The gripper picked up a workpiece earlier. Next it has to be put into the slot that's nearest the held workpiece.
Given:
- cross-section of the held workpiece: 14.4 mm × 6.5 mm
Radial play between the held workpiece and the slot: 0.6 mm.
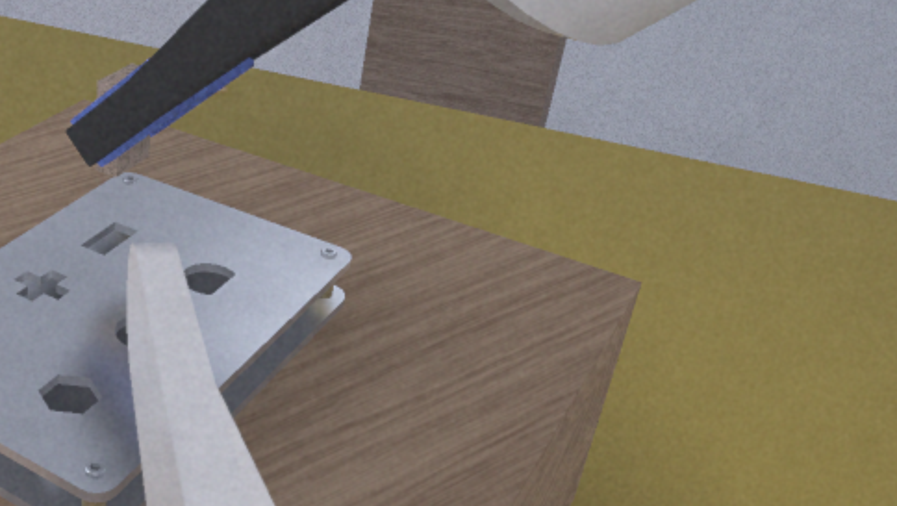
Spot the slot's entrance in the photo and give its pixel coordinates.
[109, 238]
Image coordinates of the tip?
[122, 163]
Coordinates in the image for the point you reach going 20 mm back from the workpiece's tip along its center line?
[125, 90]
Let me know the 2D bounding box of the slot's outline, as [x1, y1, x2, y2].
[80, 221, 138, 255]
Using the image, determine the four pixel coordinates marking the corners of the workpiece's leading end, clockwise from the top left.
[95, 169], [128, 149], [149, 156], [116, 177]
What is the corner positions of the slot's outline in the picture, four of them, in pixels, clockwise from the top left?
[80, 245], [115, 221], [138, 231], [104, 255]
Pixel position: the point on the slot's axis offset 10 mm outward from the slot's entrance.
[111, 205]
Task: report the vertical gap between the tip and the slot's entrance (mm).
22.9 mm
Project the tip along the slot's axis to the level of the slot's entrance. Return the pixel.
[118, 241]
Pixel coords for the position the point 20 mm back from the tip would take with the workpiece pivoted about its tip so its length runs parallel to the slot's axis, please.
[125, 90]
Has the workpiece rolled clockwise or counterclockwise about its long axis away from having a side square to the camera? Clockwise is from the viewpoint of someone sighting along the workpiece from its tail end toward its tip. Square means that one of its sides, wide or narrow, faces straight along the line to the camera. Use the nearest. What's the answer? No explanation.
Clockwise
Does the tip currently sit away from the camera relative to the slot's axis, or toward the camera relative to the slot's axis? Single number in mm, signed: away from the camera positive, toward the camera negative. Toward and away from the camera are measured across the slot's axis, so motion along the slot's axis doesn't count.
-1.2
